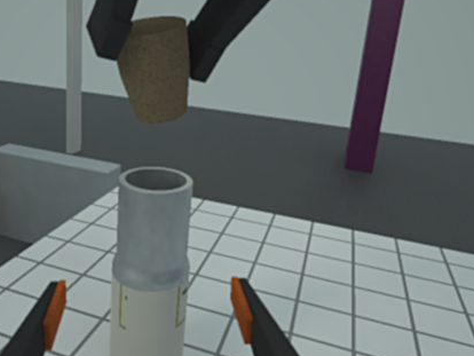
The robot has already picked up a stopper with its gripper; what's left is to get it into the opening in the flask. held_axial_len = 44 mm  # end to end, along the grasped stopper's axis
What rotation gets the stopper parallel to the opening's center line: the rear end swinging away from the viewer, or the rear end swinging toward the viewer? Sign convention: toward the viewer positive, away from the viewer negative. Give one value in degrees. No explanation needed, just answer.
-11
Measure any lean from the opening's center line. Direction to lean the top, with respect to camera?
Away from the camera.
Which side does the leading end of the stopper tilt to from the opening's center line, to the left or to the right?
right
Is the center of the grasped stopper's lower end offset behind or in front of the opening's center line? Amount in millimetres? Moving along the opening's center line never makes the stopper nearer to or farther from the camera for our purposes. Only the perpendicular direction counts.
10 mm in front
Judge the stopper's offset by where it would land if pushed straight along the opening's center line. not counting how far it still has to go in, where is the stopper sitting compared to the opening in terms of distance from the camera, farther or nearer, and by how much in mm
nearer, 10 mm
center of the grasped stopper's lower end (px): [161, 112]
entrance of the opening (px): [155, 178]
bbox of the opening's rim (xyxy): [124, 168, 186, 190]
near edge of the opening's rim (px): [155, 190]
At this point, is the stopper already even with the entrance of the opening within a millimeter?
no
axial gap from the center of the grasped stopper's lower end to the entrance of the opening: 40 mm
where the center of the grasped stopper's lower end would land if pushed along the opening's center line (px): [157, 185]
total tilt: 16 deg
